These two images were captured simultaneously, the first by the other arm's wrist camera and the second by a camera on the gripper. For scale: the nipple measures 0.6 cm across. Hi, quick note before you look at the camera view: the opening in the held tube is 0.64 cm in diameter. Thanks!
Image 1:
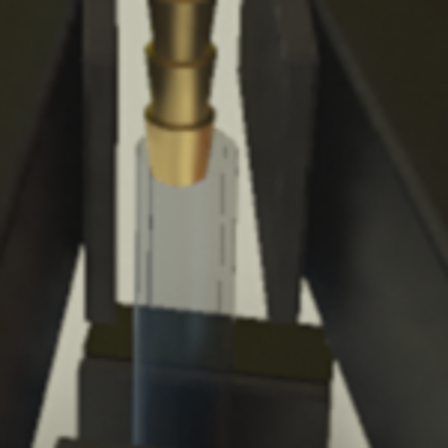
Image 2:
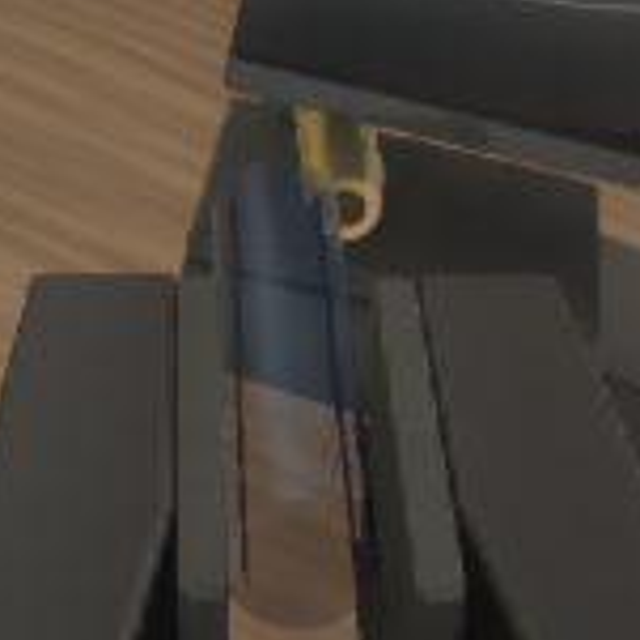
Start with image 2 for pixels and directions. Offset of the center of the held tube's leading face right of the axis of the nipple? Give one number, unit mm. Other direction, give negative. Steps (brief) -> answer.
Leading end at (275, 214), nipple at (345, 208)
Gap along the axis ≈ 0.7 mm
Pushed straight on, it lands at (275, 209)
Its miss has a component of 70.1 px left
Scale that way ≈ 14.42 px/mm
Offset = 70.1 / 14.42 = 4.9 mm
Answer: -4.9
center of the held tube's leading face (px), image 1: (187, 147)
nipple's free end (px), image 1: (178, 170)
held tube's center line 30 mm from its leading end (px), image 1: (181, 436)
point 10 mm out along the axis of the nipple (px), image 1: (176, 273)
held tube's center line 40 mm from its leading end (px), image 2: (299, 555)
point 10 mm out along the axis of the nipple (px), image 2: (354, 280)
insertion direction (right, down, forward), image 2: [-0.02, -0.50, 0.86]
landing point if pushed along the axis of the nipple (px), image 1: (187, 140)

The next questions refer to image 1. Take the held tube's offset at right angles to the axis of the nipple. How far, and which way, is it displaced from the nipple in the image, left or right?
0.7 mm right

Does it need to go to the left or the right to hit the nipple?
left
